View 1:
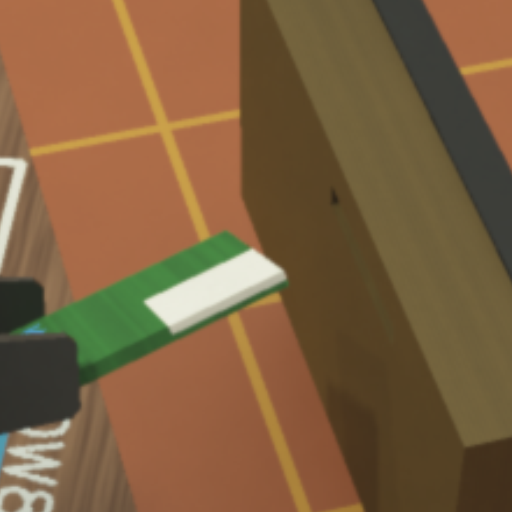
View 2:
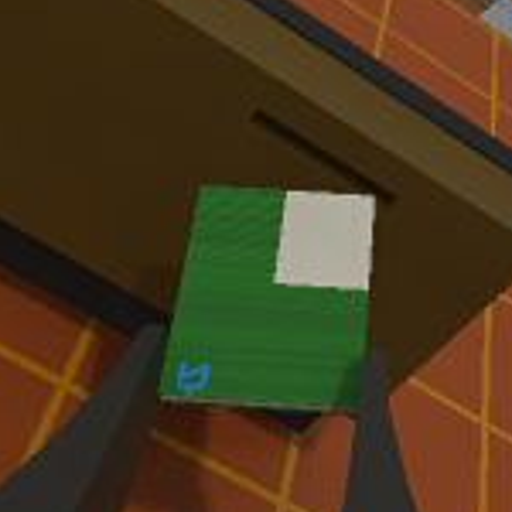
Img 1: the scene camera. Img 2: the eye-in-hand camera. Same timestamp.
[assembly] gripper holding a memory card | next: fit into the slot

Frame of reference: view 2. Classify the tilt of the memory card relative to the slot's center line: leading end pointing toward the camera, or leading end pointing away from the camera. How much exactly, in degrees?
13 deg toward
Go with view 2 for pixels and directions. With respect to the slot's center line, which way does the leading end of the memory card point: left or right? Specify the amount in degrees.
6 deg left
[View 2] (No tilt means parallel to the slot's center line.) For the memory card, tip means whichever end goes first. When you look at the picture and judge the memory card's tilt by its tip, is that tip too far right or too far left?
The tip is too far left.
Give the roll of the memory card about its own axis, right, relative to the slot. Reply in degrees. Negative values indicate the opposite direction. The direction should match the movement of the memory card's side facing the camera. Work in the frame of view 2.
-32
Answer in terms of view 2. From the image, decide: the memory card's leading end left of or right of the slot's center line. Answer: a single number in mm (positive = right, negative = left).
-3.6
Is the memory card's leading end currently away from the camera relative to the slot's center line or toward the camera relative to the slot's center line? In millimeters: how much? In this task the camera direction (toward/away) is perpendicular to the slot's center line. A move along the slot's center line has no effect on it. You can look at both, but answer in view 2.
2.1 mm toward
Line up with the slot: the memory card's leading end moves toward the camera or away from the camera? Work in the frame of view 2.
away
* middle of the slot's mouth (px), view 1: [361, 263]
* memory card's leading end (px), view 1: [257, 256]
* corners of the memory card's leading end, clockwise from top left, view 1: [226, 229], [283, 270], [289, 285], [232, 243]
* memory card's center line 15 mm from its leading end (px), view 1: [150, 307]
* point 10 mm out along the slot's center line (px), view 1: [285, 279]
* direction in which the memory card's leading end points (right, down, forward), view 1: [0.88, -0.44, 0.17]
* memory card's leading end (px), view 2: [288, 194]
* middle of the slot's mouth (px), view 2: [323, 161]
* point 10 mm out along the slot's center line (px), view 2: [312, 202]
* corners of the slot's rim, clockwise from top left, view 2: [258, 108], [398, 197], [384, 211], [246, 123]
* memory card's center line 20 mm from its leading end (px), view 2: [271, 318]
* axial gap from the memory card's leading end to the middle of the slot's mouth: 12.5 mm
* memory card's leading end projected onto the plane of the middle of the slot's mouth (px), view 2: [302, 143]
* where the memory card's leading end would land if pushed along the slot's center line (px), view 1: [351, 237]
